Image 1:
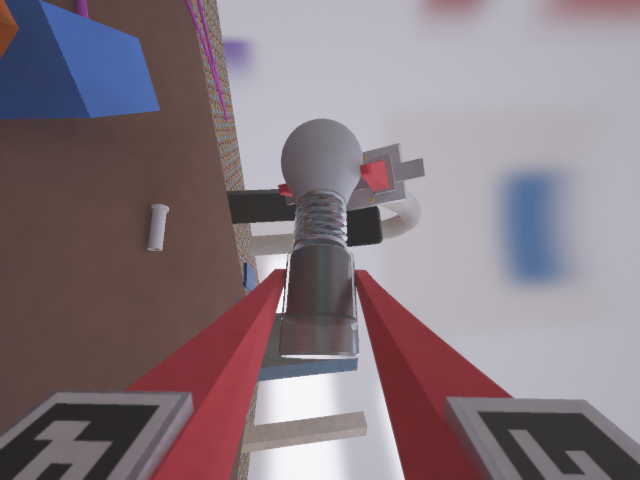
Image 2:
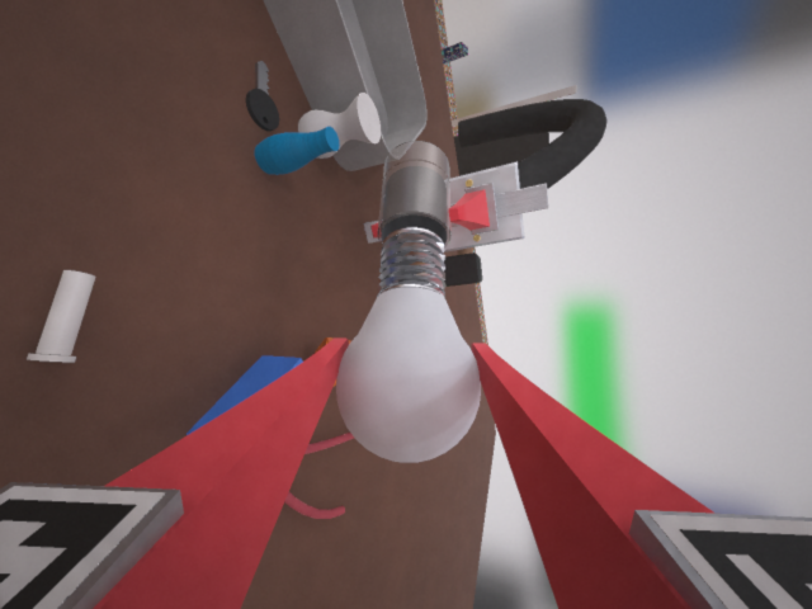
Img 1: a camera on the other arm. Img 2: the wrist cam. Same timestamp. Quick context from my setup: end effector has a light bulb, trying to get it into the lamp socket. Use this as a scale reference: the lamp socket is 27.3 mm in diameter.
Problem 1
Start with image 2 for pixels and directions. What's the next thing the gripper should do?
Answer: It's lined up and straight, so guide it straight in.
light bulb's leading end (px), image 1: (320, 250)
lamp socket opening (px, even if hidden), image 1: (320, 258)
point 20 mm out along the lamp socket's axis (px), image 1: (321, 221)
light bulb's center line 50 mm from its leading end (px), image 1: (321, 170)
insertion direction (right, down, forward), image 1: [-0.02, 0.88, -0.48]
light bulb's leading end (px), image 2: (413, 246)
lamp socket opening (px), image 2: (414, 238)
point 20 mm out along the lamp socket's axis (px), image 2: (412, 279)
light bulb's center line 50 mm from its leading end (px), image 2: (408, 368)
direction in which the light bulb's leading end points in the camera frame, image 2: [0.04, -0.90, 0.43]
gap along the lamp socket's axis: 4.3 mm
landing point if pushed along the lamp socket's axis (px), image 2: (413, 237)
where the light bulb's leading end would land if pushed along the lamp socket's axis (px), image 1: (319, 258)
